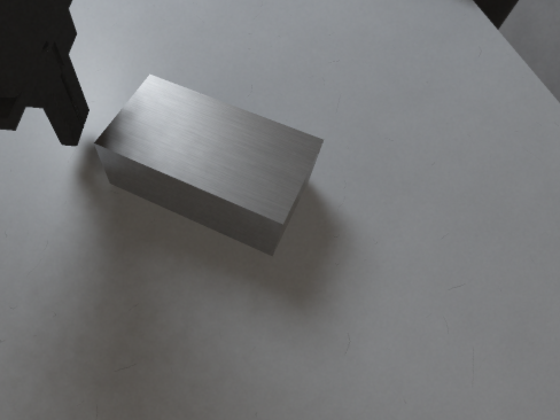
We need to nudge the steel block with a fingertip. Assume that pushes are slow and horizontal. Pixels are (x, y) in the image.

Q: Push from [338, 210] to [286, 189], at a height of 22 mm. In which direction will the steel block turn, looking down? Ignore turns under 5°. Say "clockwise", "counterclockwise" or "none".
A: none

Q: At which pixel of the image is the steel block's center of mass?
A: [209, 163]

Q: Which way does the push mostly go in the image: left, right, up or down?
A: left
